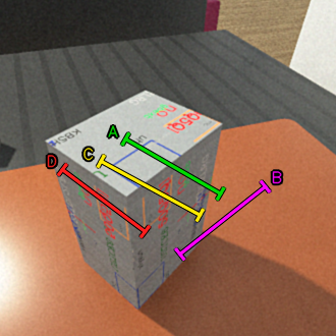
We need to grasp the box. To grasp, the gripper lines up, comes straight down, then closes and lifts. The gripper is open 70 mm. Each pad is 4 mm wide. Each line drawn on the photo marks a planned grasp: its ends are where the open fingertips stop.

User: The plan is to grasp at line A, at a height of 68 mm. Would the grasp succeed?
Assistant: Yes
